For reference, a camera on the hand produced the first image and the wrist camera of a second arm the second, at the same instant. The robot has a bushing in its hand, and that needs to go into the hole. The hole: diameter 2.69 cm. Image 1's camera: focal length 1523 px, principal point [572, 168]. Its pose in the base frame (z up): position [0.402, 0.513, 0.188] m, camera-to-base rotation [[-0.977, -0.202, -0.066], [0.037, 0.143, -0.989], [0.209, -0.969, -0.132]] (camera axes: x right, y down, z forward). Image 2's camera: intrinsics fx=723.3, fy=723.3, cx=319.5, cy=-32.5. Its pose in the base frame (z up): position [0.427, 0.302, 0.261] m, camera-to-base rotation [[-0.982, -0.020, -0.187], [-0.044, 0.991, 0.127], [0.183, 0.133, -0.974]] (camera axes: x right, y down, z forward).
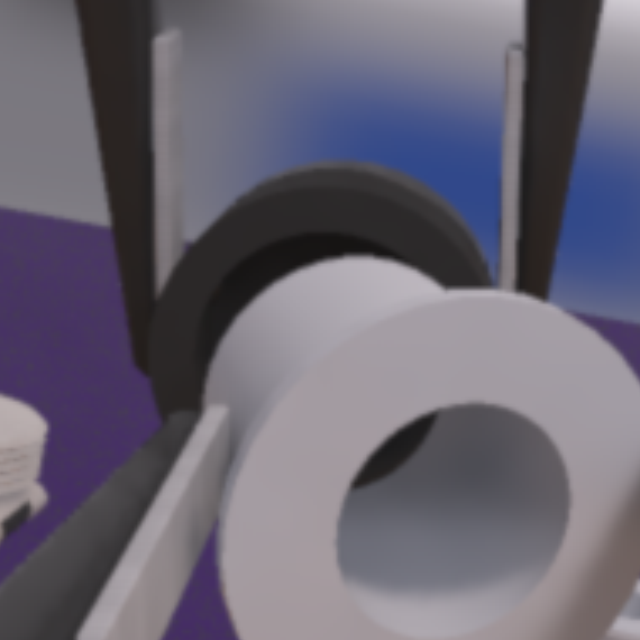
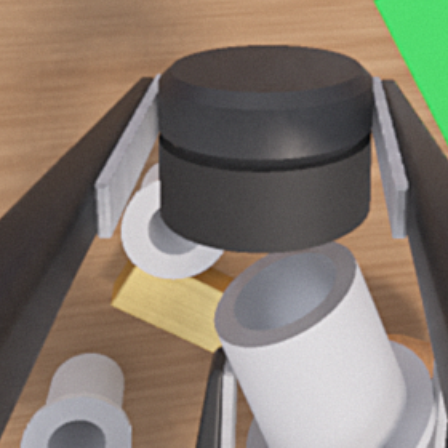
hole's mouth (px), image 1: [325, 359]
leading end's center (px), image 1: [346, 395]
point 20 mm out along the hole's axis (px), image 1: [304, 415]
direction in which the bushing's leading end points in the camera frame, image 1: [-0.42, -0.20, 0.88]
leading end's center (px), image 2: [285, 289]
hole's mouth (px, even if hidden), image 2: [266, 200]
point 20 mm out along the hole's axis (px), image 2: [265, 309]
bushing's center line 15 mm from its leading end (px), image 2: [315, 359]
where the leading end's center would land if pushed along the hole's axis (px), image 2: [285, 202]
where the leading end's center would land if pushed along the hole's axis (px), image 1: [358, 353]
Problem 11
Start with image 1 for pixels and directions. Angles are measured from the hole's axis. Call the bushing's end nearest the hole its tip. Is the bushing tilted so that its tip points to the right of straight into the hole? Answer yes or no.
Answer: no
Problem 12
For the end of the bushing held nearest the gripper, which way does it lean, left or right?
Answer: right
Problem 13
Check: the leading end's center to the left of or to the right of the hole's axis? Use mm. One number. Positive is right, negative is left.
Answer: 3.1
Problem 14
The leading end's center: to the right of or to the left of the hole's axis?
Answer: right
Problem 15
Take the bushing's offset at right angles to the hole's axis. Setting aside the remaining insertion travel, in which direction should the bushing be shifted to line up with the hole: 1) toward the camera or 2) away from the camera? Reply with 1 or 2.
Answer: 2
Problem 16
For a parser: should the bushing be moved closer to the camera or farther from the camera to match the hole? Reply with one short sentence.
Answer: It should be moved farther from the camera.
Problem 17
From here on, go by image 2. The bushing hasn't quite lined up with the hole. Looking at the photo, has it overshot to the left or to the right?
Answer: It has overshot to the right.
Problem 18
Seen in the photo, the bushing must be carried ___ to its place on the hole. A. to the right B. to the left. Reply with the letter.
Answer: B
